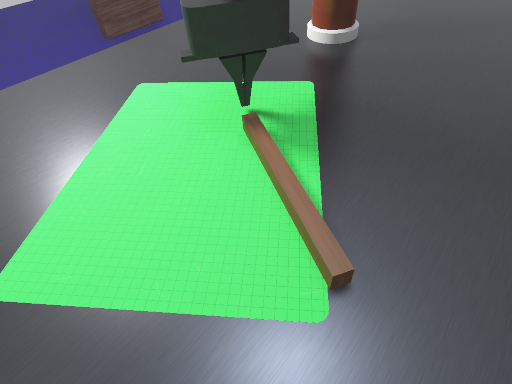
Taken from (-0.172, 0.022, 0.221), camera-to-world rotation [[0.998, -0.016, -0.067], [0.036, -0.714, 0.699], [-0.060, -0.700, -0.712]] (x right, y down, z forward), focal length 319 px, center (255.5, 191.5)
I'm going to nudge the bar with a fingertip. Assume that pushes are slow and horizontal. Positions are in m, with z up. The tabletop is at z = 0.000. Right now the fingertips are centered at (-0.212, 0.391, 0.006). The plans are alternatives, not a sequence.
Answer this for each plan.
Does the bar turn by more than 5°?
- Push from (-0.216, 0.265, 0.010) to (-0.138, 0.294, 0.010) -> Yes.
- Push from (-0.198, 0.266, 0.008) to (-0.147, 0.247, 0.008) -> Yes.
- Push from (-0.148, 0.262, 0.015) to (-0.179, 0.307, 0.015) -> No.
